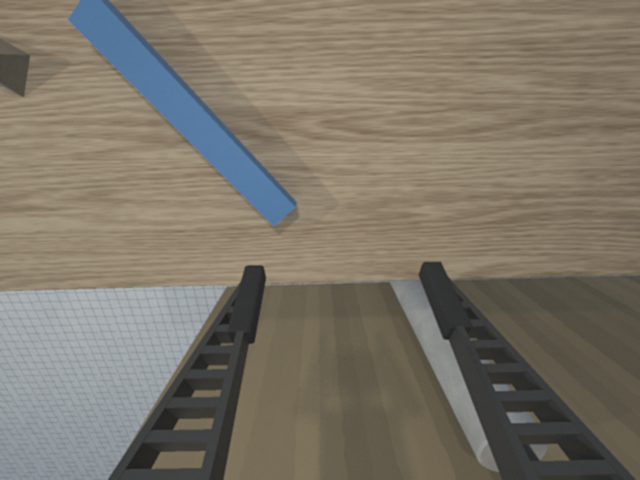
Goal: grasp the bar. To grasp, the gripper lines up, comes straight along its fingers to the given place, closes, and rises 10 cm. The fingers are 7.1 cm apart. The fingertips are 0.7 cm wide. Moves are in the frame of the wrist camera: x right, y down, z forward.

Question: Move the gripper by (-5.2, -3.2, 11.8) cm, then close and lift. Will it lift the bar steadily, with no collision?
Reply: No.

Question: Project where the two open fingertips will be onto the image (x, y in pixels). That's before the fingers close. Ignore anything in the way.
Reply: (235, 220) and (313, 218)

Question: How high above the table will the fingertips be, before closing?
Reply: 0.7 cm

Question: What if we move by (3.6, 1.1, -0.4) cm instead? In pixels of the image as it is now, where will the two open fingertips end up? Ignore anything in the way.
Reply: (343, 297) and (503, 294)

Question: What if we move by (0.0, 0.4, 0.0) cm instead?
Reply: (265, 280) and (419, 277)

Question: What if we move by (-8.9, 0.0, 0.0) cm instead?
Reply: (71, 271) and (225, 268)

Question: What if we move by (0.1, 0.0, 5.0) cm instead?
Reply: (283, 262) and (392, 260)

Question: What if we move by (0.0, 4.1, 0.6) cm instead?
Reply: (267, 355) and (415, 352)

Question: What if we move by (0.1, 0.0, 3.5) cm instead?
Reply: (279, 264) and (398, 262)

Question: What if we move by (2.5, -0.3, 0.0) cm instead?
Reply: (319, 264) and (474, 261)

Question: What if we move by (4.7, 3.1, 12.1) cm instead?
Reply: (343, 290) and (421, 288)
